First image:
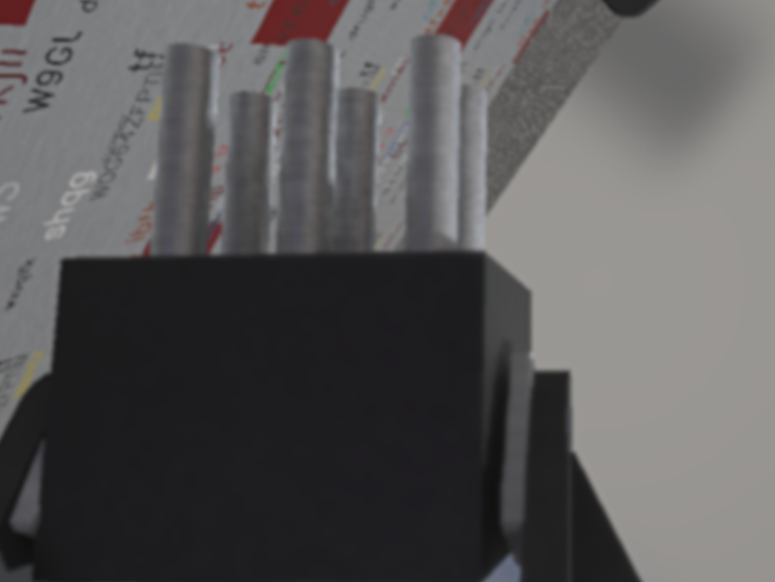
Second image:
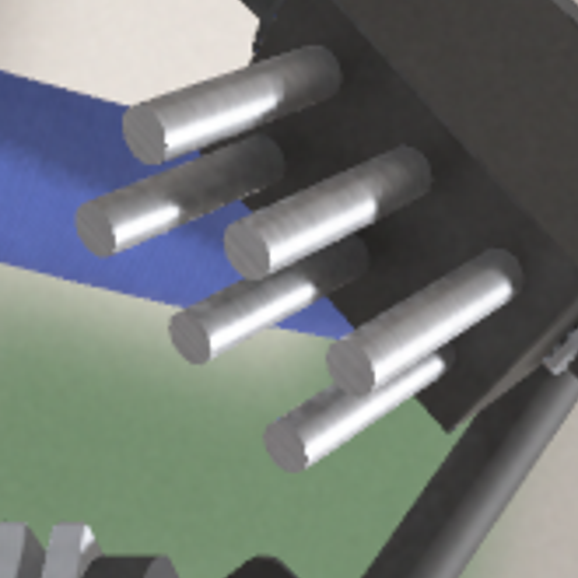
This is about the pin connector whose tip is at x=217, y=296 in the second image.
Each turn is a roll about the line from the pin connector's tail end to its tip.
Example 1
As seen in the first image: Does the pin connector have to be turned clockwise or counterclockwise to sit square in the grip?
Clockwise

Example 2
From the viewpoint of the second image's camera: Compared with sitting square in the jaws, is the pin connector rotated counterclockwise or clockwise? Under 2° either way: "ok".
Clockwise

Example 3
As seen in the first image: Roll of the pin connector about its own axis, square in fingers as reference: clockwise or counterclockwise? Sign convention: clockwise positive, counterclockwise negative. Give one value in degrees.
-4
